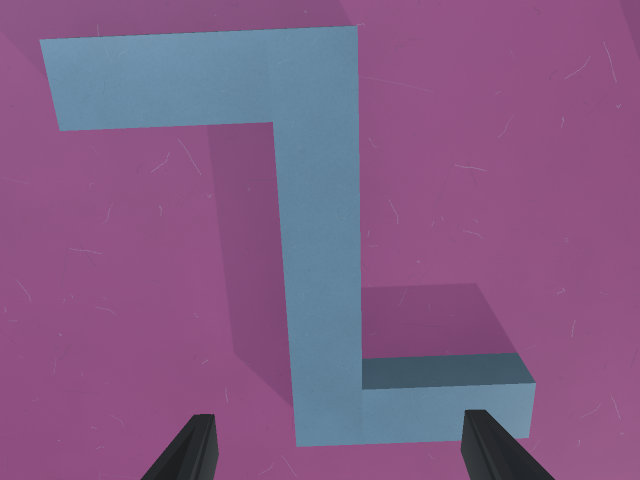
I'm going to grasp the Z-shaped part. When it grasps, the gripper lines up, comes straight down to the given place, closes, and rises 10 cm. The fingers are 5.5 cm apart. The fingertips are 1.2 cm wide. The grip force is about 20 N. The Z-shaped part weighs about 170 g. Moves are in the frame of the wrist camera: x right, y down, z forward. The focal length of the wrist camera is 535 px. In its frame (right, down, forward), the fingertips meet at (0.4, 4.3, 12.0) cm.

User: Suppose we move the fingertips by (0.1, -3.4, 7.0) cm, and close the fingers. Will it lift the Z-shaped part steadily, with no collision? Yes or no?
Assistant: No

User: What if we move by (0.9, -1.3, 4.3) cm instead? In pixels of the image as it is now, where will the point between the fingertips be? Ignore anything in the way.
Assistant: (364, 340)

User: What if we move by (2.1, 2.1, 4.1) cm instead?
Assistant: (405, 454)

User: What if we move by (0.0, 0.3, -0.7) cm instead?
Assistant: (340, 457)

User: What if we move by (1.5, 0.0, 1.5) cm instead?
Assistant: (396, 410)

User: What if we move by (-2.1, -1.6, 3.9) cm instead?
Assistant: (263, 330)

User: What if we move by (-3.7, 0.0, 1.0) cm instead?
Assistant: (185, 418)
